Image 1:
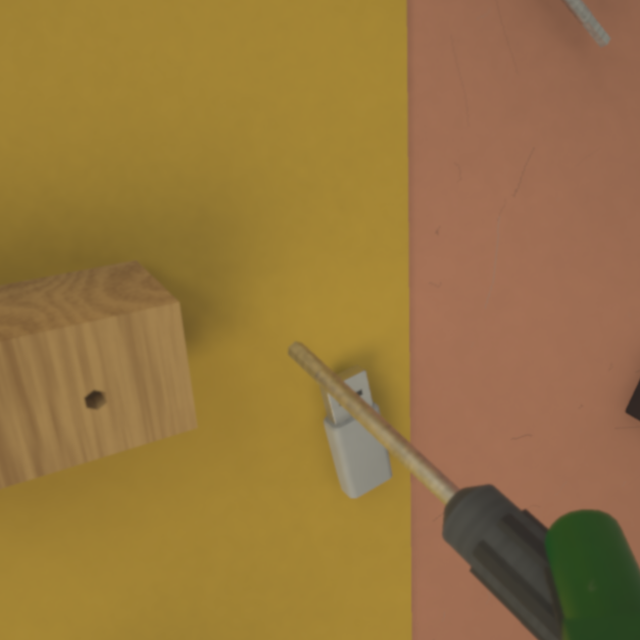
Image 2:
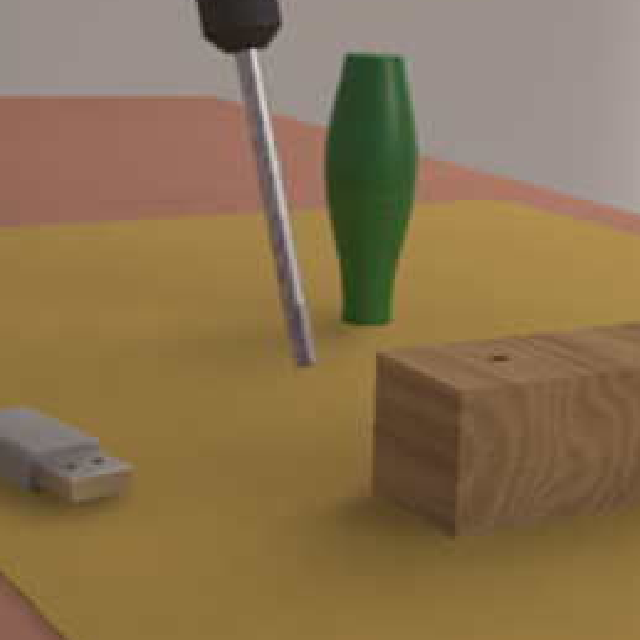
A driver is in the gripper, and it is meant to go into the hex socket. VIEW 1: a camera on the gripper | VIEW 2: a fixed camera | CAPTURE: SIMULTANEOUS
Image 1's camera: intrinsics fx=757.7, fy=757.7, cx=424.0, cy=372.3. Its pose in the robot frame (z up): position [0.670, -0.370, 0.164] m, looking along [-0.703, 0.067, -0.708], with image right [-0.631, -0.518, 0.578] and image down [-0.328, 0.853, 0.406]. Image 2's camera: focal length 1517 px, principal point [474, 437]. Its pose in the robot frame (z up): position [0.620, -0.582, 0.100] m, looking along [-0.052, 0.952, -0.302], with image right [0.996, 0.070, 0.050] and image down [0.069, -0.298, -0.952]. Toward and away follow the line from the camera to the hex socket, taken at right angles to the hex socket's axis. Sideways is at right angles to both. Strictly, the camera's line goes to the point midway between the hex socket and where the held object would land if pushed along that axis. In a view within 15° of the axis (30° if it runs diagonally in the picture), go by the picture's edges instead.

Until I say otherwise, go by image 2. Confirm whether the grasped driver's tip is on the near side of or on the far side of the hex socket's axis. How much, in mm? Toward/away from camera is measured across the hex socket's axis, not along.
Near side, 21.4 mm
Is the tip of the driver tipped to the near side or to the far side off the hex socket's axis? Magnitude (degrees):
Near side, 7°
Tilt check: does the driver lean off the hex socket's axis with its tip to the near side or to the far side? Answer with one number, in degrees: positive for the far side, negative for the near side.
-7
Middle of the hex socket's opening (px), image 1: [95, 400]
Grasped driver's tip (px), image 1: [294, 347]
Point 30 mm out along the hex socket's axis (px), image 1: [148, 484]
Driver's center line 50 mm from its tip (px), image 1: [459, 503]
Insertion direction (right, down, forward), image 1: [-0.58, -0.41, 0.71]
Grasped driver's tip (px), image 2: [305, 366]
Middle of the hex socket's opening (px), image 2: [498, 358]
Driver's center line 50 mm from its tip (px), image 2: [246, 48]
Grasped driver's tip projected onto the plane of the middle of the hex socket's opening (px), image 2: [305, 383]
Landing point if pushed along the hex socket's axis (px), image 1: [287, 342]
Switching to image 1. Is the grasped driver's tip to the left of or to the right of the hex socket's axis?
Right
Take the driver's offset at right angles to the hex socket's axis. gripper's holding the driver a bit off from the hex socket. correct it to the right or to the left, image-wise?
to the left
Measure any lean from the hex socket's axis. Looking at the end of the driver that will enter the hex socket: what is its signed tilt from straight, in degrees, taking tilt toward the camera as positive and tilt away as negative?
14°
